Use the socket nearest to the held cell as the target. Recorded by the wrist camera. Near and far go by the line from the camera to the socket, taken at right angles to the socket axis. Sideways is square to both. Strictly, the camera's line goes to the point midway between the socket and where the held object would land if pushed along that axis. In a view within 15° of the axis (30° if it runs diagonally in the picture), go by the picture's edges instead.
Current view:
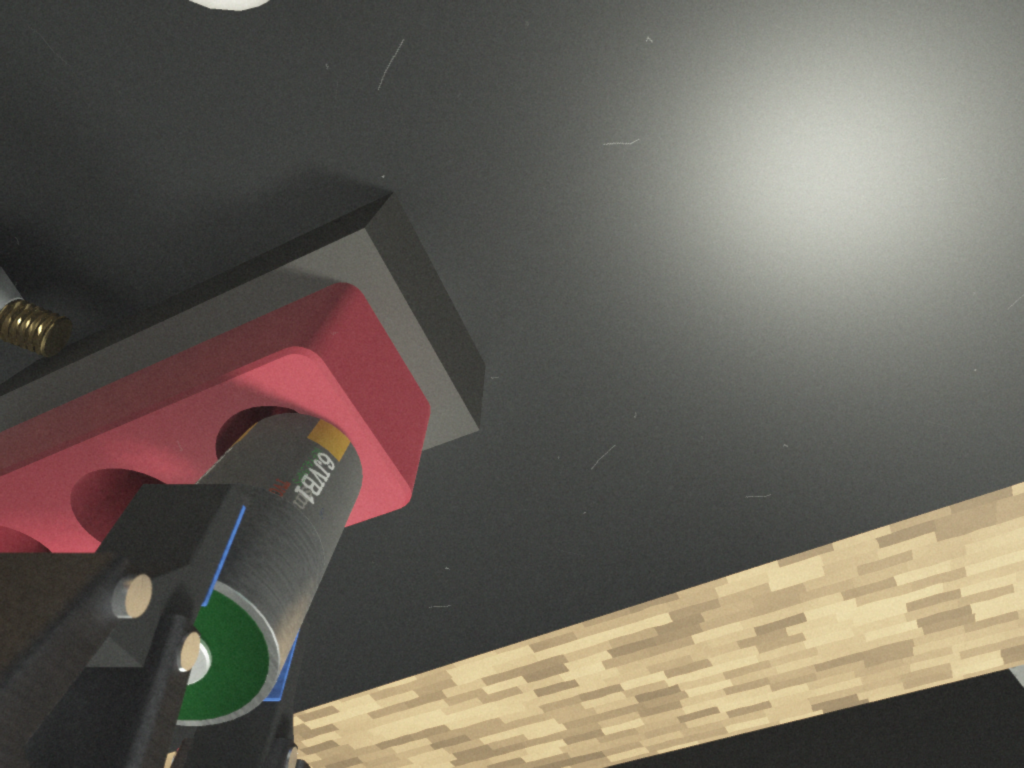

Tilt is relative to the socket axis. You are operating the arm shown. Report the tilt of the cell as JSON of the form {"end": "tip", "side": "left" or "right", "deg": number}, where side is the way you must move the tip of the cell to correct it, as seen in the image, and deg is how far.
{"end": "tip", "side": "left", "deg": 4.4}
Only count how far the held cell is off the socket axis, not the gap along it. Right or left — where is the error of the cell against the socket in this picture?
Right
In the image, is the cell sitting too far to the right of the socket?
Yes
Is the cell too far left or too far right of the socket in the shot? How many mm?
Right, 5.1 mm
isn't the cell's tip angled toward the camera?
no
